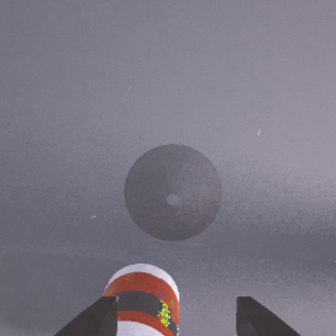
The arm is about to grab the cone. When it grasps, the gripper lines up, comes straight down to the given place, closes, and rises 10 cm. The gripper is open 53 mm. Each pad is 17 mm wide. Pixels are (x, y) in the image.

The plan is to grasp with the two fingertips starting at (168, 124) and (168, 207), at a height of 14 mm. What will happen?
A finger hits the cone on the way in.
